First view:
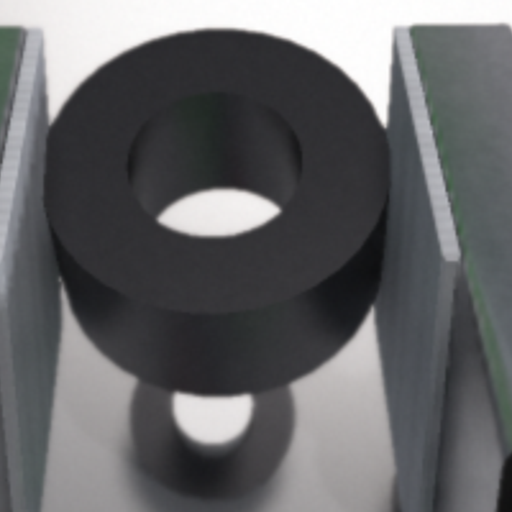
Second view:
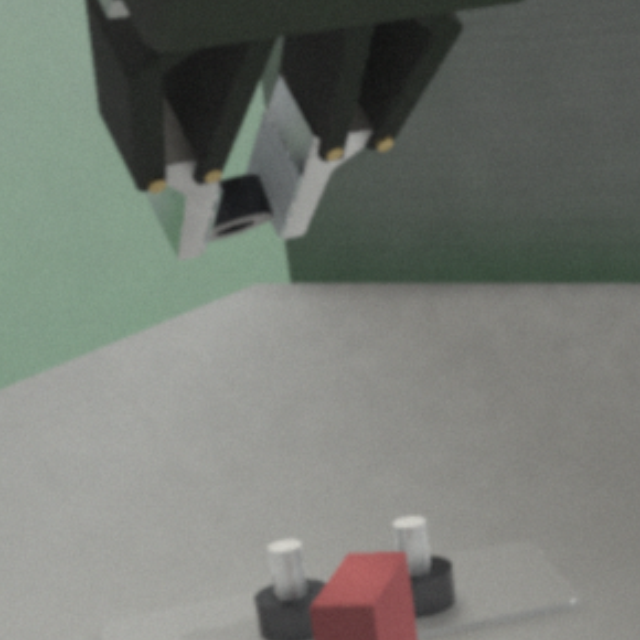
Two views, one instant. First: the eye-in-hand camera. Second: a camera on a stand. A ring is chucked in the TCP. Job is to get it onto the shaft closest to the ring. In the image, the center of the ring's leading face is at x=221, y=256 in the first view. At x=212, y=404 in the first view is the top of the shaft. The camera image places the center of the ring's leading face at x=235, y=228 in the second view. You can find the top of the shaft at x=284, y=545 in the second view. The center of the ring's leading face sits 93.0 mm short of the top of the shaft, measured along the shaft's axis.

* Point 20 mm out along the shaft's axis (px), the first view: x=213, y=386
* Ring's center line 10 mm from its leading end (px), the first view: x=215, y=174
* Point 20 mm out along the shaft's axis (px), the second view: x=274, y=481
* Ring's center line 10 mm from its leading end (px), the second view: x=222, y=193
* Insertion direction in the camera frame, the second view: [0.10, 0.93, 0.36]
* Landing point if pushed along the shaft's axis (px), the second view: x=284, y=544
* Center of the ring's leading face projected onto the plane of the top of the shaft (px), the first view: x=216, y=395
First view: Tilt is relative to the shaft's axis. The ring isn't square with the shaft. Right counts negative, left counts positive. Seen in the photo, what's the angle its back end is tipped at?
3°
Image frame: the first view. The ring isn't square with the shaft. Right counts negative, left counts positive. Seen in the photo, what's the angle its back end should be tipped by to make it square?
-3°
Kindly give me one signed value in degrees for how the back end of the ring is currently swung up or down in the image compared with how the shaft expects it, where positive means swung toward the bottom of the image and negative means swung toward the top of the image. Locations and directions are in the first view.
-21°
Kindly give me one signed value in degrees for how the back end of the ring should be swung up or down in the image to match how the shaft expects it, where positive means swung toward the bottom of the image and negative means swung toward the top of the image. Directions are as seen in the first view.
+21°
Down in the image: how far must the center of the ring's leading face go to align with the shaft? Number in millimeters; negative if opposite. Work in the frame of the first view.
+1.1
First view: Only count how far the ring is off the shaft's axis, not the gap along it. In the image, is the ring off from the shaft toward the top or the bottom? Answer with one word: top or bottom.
top
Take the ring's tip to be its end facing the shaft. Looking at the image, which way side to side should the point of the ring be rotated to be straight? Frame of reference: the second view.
Left
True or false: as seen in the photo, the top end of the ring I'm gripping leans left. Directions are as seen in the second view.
True
